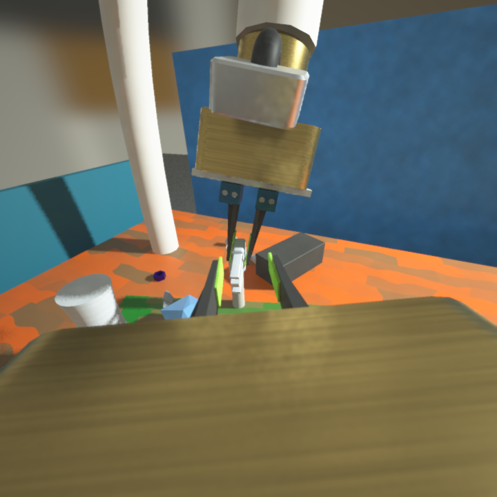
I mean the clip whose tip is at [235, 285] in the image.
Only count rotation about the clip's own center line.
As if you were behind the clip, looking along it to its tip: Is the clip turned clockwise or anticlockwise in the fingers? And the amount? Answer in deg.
Clockwise, 10 degrees
